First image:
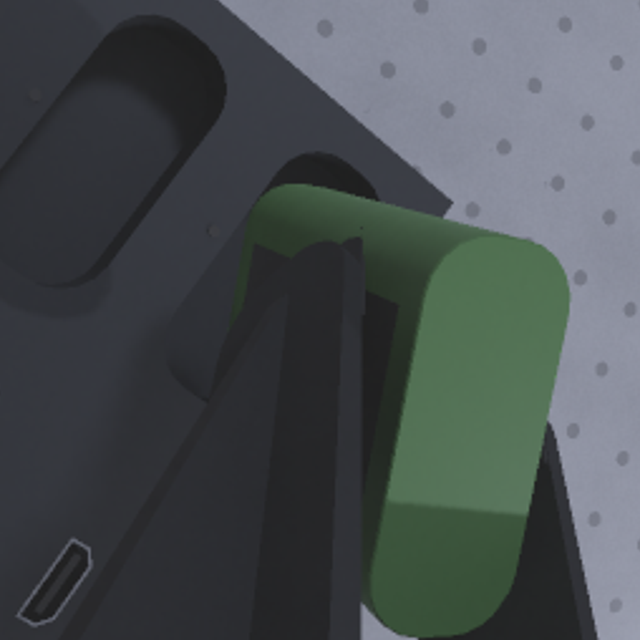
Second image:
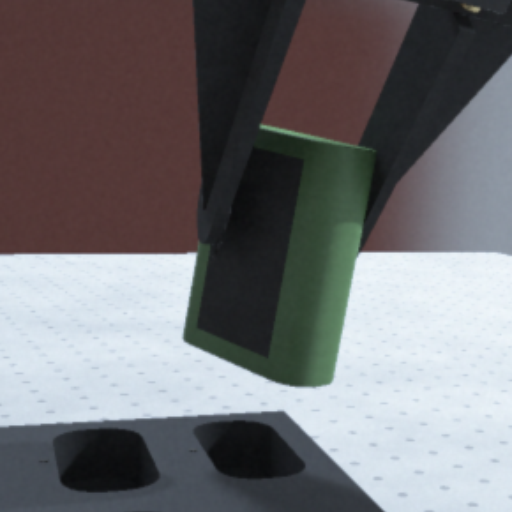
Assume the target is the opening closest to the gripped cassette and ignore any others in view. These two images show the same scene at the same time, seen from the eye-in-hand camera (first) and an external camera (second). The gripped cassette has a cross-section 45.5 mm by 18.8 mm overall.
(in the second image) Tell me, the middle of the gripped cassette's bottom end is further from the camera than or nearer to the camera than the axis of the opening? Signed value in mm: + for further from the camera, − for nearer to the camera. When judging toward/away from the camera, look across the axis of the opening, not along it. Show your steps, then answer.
The second image: leading end at x=255, y=359, opening at x=246, y=447
The first image: leading end at x=286, y=331, opening at x=277, y=279
Let g be the gap along the axis, d the offset away from the second image's camera, and s the offset to the right in the second image
s ≈ 1.2 mm
In the second image it looks 21.9 mm out along the axis: 0.95 g + 0.31 d = 21.9
In the first image it looks 7.7 mm across the axis (down is positive): -0.74 d + 0.67 s = 7.7
Solving: g = 26.1 mm, d = -9.3 mm
=> -9.3
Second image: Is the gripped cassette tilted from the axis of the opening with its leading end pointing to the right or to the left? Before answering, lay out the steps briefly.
Leading end at x=255, y=359
50 mm back along its center line: x=290, y=166
If it were straight, that would be at x=265, y=163
The difference has a component of 25.7 px to the right
At about 4.07 px/mm, that's 25.7 / 4.07 = 6.3 mm
Its back end leans asin(6.3 / 50) = 7° that way, so its leading end points to the left
=> left
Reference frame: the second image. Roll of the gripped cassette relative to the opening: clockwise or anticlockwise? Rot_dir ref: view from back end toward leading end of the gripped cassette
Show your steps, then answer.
Across its leading end, its midline runs from x=198, y=334 to x=319, y=386
Matched to the opening, that would run from x=236, y=335 to x=278, y=387
So it's rolled about 29° anticlockwise
=> anticlockwise
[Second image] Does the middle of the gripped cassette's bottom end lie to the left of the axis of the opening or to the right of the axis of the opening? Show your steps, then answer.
Leading end at x=255, y=359, opening at x=246, y=447
Gap along the axis ≈ 26.0 mm
Pushed straight in, it lands at x=251, y=458
Its miss has a component of 4.8 px to the right
Scale that way ≈ 3.88 px/mm
Offset = 4.8 / 3.88 = 1.2 mm
=> right
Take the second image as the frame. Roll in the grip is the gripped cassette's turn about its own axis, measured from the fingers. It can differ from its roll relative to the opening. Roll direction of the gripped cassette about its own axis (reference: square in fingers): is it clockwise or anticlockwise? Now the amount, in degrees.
anticlockwise, 29 degrees
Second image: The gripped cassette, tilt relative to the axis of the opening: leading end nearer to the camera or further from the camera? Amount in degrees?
further, 2 degrees
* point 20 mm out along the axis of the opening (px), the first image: x=313, y=285
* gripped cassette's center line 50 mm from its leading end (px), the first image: x=437, y=421
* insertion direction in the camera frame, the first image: [-0.41, -0.07, 0.91]
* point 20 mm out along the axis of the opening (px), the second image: x=250, y=373
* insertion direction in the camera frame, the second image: [-0.07, 0.99, 0.10]
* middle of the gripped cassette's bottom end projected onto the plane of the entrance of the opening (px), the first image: x=241, y=318
